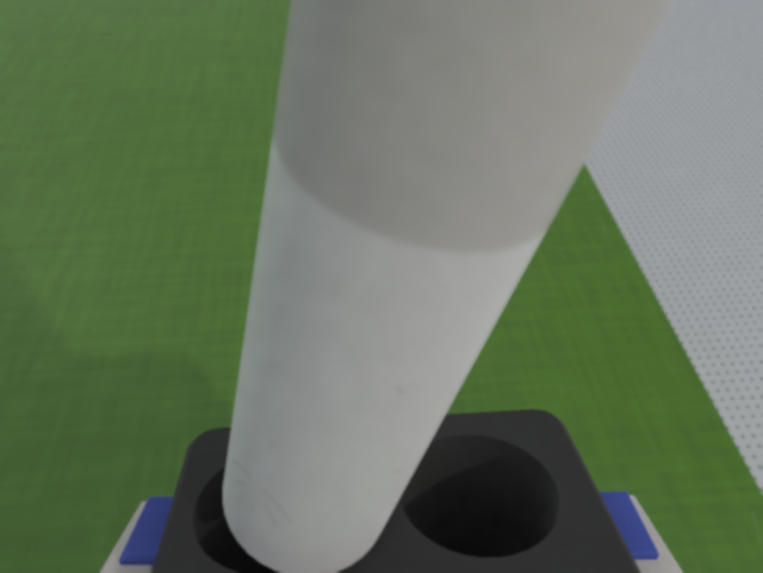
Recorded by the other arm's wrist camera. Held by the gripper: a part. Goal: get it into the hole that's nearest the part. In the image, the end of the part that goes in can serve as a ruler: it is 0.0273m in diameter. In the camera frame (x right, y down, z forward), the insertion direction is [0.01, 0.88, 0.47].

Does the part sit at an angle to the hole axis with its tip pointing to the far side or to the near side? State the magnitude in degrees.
far side, 18°
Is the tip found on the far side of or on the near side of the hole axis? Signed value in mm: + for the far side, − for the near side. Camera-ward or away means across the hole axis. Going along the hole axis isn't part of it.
-3.8
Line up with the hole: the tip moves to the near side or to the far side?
far side
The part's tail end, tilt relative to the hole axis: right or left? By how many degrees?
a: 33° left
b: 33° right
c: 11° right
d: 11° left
c
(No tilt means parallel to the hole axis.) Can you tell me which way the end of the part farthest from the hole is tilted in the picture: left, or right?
Right
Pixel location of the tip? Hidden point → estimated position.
[306, 494]
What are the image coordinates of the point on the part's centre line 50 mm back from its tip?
[378, 278]
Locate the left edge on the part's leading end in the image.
[231, 500]
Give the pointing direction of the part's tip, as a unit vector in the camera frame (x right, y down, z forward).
[-0.24, 0.71, 0.66]
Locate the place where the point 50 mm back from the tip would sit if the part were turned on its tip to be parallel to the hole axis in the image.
[280, 211]
